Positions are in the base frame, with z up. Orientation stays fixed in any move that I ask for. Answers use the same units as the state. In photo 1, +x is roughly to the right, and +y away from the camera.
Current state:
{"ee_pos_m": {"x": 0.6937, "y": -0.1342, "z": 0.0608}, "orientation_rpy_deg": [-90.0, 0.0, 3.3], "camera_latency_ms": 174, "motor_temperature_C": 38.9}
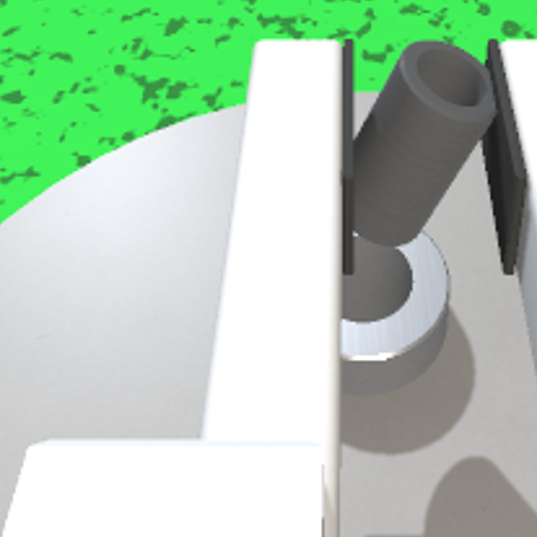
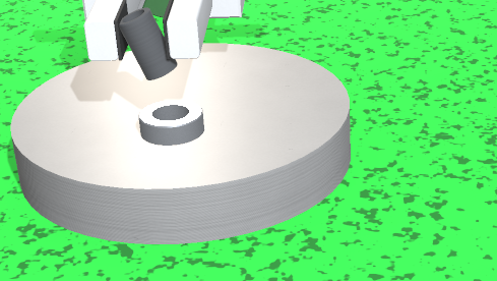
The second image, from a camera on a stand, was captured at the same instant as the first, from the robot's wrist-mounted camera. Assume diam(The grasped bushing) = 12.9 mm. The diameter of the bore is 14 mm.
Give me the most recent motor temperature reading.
38.9 C

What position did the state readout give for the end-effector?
{"x": 0.6937, "y": -0.1342, "z": 0.0608}

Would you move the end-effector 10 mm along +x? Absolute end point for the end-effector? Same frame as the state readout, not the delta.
{"x": 0.7037, "y": -0.1342, "z": 0.0608}
